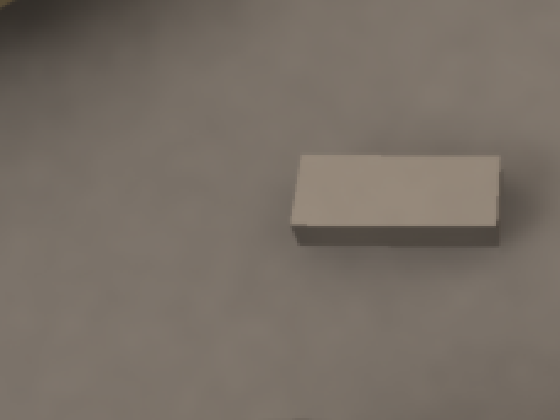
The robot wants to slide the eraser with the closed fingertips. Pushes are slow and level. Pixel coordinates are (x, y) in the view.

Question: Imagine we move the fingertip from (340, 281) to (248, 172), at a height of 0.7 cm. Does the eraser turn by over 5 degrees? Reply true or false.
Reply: true
